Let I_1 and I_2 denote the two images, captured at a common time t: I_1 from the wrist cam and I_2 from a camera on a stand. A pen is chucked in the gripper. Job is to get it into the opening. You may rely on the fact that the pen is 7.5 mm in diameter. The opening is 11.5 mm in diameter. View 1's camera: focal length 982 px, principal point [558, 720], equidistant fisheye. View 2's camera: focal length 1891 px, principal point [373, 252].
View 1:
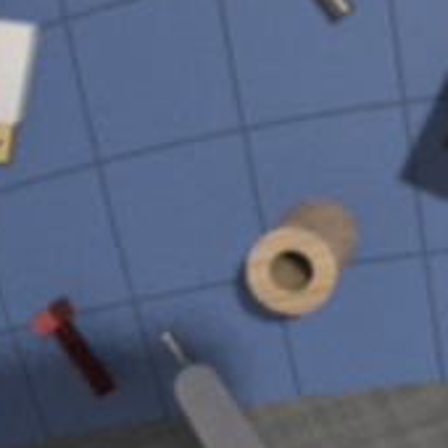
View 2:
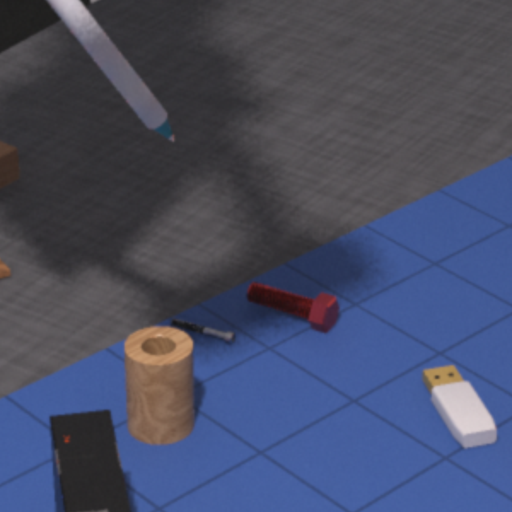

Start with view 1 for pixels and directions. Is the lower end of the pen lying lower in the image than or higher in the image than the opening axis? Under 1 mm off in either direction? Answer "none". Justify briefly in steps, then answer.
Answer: Leading end at [181, 360], opening at [291, 271]
Gap along the axis ≈ 82.0 mm
Pushed straight in, it lands at [284, 233]
Its miss has a component of 38.8 px up in the image
Scale that way ≈ 3.74 px/mm
Offset = 38.8 / 3.74 = 10.4 mm
=> higher

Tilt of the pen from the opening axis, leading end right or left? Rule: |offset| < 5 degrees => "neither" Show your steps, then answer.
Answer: Leading end at [181, 360]
20 mm back along its center line: [212, 411]
If it were straight, that would be at [144, 410]
The difference has a component of 59.4 px right
At about 5.78 px/mm, that's 59.4 / 5.78 = 10.3 mm
Its back end leans asin(10.3 / 20) = 31° that way, so its leading end points left
=> left

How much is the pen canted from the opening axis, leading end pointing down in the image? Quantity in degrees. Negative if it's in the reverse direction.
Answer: -8
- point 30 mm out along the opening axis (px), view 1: [262, 312]
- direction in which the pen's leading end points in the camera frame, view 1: [-0.53, -0.68, 0.51]
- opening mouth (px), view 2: [158, 345]
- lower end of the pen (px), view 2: [173, 140]
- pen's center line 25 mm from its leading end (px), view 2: [130, 86]
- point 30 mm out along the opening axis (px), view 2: [156, 269]
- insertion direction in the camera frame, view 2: [-0.04, 0.85, 0.52]
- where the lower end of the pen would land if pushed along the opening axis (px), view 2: [177, 358]

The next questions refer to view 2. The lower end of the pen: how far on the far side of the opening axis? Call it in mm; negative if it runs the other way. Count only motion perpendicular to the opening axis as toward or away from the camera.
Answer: -8.3

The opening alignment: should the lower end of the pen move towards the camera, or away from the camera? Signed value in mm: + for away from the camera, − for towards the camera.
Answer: 8.3
